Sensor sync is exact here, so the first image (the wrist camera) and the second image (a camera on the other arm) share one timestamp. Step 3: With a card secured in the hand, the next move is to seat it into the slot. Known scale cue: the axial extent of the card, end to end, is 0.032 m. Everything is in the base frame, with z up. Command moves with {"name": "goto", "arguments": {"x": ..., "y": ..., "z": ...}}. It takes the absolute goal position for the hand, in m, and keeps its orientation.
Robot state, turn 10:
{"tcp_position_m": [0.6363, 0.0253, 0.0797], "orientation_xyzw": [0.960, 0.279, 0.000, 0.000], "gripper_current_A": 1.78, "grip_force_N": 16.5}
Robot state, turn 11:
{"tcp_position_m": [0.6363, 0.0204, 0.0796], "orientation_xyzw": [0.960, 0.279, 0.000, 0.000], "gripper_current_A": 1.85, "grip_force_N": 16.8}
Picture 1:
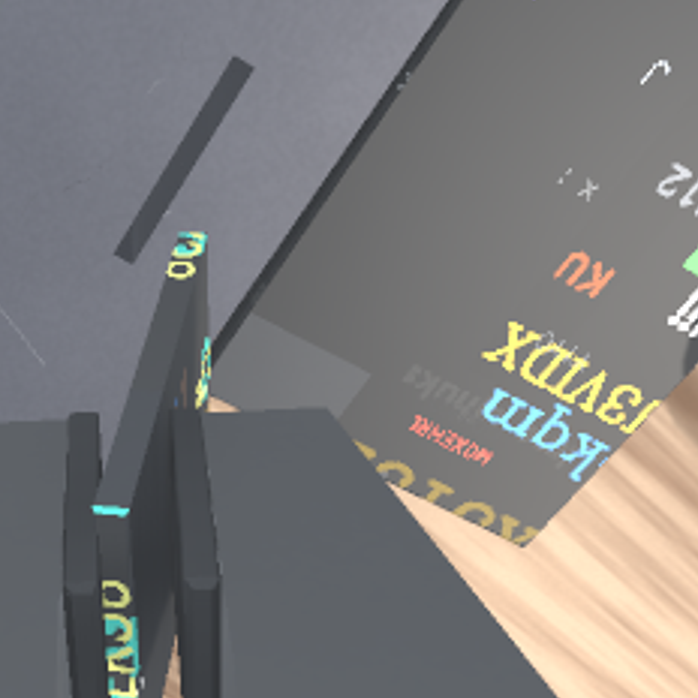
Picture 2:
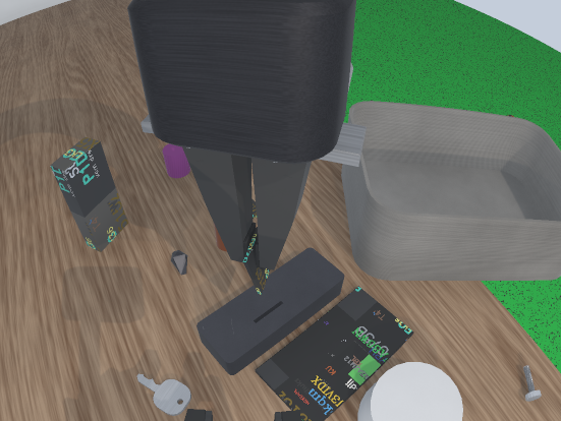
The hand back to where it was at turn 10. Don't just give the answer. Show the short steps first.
Now at [0.6363, 0.0204, 0.0796]
Move by [0.0000, 0.0049, 0.0001]
x: 0.6363 + 0.0000 = 0.6363
y: 0.0204 + 0.0049 = 0.0253
z: 0.0796 + 0.0001 = 0.0797
Answer: {"name": "goto", "arguments": {"x": 0.6363, "y": 0.0253, "z": 0.0797}}
